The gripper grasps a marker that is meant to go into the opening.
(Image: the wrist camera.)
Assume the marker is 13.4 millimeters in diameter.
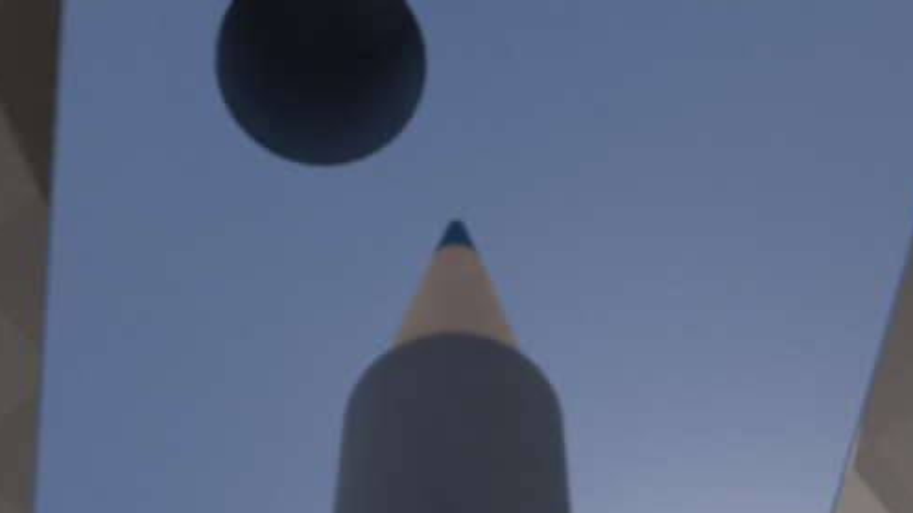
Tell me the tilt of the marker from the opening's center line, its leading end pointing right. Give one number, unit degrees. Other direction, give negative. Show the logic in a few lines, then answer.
Leading end at x=456, y=227
30 mm back along its center line: x=453, y=417
If it were straight, that would be at x=465, y=402
The difference has a component of 10.2 px left
At about 16.32 px/mm, that's 10.2 / 16.32 = 0.6 mm
Its tail end leans asin(0.6 / 30) = 1° that way, so its leading end points right
=> 1

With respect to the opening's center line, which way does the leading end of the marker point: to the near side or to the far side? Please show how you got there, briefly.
Leading end at x=456, y=227
30 mm back along its center line: x=453, y=417
If it were straight, that would be at x=465, y=402
The difference has a component of 15.6 px to the far side
At about 14.75 px/mm, that's 15.6 / 14.75 = 1.1 mm
Its tail end leans asin(1.1 / 30) = 2° that way, so its leading end points to the near side
=> near side

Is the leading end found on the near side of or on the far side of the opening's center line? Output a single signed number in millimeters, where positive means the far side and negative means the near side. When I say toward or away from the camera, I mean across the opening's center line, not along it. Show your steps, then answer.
Leading end at x=456, y=227, opening at x=320, y=64
Gap along the axis ≈ 35.2 mm
Pushed straight in, it lands at x=449, y=90
Its miss has a component of 17.8 px to the far side
Scale that way ≈ 10.91 px/mm
Offset = 17.8 / 10.91 = 1.6 mm
=> 1.6
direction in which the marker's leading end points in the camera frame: [0.00, -0.52, 0.85]
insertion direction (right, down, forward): [-0.02, -0.49, 0.87]
